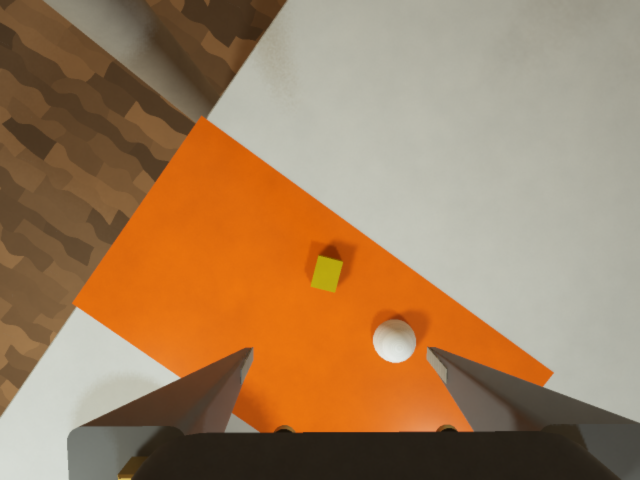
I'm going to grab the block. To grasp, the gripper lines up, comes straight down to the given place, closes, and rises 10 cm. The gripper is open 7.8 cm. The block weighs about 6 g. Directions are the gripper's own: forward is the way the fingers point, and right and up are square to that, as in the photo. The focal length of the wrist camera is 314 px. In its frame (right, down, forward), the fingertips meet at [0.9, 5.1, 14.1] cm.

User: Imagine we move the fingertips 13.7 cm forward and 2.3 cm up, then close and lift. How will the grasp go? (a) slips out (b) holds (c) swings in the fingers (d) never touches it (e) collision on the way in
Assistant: b

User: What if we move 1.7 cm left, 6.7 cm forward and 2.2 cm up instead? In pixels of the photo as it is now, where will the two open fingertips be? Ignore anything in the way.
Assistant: [247, 277] and [366, 277]

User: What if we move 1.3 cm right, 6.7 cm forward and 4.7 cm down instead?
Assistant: [293, 379] and [409, 378]

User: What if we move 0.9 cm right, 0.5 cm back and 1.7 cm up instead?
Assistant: [272, 319] and [452, 319]

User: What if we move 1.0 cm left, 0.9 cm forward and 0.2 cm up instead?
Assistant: [236, 340] and [399, 340]
